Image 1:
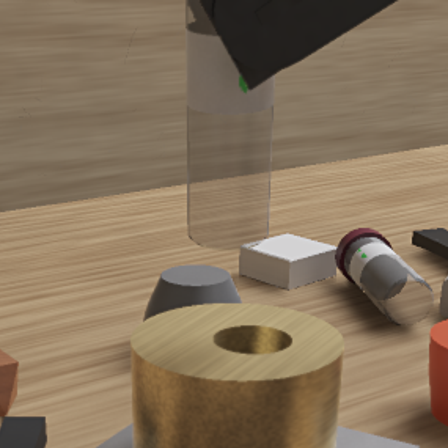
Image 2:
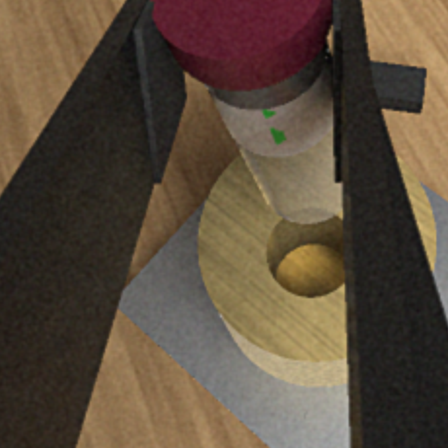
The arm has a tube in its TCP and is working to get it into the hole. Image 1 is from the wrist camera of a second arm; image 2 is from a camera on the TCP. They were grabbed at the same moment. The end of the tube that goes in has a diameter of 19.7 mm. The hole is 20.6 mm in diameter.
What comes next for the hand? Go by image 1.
Tilt the tube's back end 7 degrees to the far side, pivoting on its lower end. Shift the tube 6.9 mm right and 1.0 mm to the far side. Then guide it straight in.
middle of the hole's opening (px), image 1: (252, 339)
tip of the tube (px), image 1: (227, 236)
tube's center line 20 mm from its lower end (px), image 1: (229, 155)
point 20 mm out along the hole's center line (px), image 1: (255, 263)
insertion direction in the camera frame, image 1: [0.01, 0.90, 0.44]
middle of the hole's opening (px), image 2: (311, 251)
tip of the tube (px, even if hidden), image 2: (310, 178)
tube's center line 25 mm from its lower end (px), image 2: (289, 122)
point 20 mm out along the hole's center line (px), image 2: (309, 223)
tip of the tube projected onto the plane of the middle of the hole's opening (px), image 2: (312, 221)
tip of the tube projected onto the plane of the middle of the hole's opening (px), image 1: (225, 340)

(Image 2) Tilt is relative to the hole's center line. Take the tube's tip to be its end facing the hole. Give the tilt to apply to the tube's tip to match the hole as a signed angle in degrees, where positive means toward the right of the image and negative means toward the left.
-7°

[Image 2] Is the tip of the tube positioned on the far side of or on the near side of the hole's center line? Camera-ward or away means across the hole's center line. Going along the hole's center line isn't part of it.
far side
